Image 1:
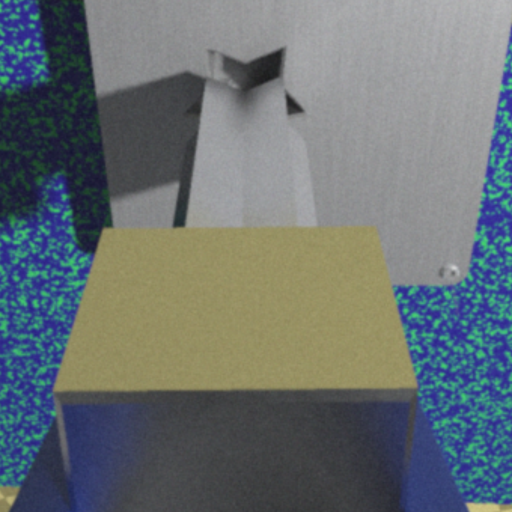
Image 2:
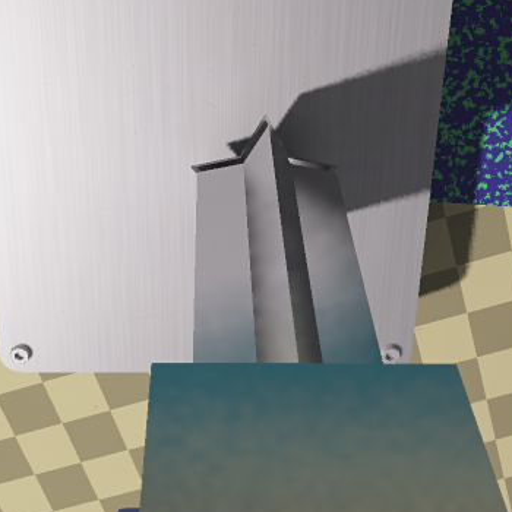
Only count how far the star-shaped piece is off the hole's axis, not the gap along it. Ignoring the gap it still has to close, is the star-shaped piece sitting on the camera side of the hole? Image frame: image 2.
Yes
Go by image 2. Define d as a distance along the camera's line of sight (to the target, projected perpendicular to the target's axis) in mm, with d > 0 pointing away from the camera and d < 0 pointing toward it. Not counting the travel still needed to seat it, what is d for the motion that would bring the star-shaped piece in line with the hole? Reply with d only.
2.8
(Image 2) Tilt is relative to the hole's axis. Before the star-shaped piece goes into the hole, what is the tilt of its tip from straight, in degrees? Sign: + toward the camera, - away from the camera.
+6°
